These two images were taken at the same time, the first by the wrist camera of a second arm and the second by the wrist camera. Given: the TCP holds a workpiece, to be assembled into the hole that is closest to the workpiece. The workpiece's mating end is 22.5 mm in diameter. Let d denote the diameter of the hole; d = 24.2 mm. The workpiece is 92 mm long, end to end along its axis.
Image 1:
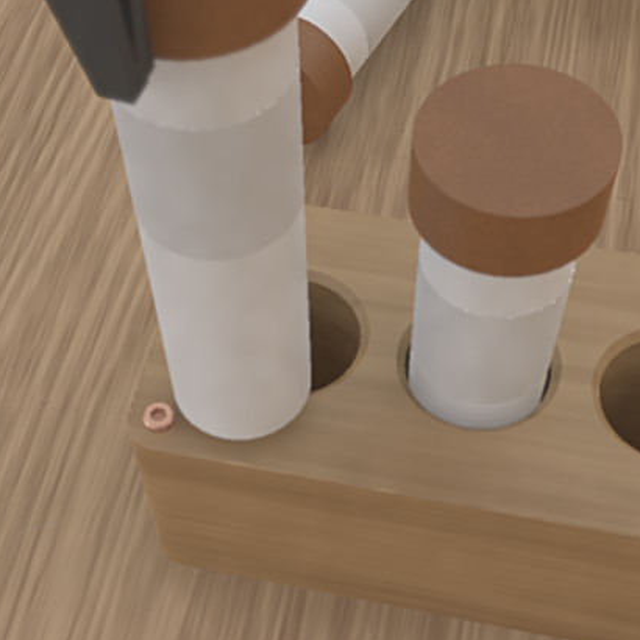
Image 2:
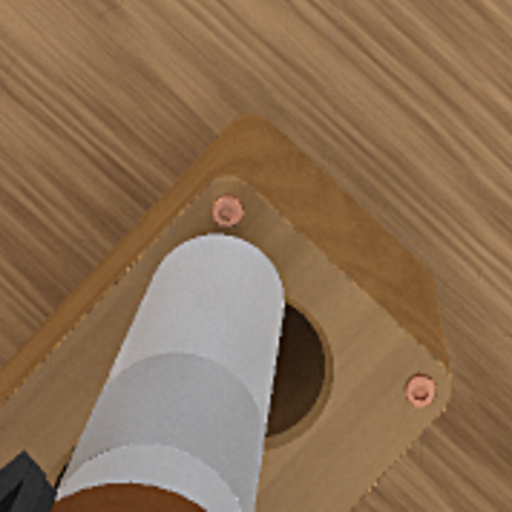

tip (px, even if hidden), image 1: [242, 383]
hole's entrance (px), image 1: [289, 330]
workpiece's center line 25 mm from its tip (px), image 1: [230, 289]
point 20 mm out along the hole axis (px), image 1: [284, 254]
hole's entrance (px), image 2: [253, 370]
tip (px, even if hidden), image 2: [216, 300]
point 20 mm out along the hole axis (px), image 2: [241, 431]
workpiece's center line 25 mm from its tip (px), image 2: [196, 368]
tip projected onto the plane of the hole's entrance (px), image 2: [217, 297]
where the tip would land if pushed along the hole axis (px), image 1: [242, 387]
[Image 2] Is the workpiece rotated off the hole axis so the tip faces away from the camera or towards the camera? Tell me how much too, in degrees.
0 degrees
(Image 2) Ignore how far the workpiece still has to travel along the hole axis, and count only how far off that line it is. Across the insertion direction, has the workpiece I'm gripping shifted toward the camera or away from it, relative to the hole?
It has shifted toward the camera.
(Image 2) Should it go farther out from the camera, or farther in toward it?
Farther out from the camera, 10.6 mm.
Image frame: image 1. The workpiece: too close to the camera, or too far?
Too close
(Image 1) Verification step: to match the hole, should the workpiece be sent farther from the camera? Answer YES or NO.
YES
